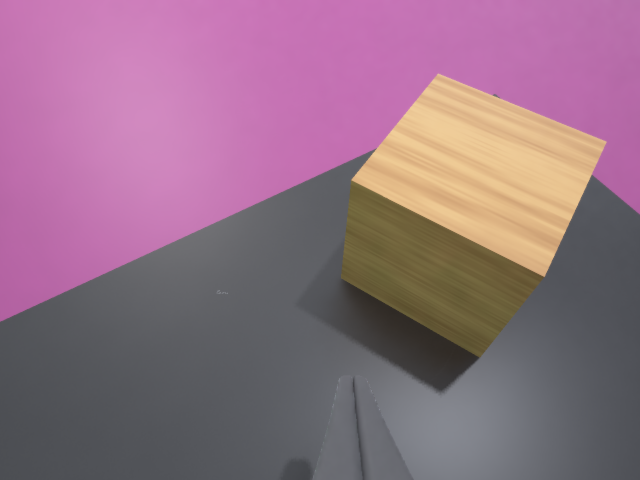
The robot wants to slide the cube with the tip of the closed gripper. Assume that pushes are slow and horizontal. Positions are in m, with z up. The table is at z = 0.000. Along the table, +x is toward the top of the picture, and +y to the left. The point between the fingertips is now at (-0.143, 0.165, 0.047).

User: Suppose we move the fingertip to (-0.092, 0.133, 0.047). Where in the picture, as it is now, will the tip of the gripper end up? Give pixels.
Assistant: (447, 226)

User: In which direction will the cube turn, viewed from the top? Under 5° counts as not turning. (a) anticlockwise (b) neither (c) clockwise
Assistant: b

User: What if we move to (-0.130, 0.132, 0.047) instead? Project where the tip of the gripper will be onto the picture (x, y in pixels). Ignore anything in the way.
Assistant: (469, 337)

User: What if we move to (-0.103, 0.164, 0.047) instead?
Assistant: (351, 254)

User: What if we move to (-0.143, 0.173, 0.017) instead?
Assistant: (321, 413)

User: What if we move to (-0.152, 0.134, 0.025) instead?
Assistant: (455, 437)

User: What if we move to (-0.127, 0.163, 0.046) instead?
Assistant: (357, 330)

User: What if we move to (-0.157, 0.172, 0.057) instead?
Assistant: (328, 429)
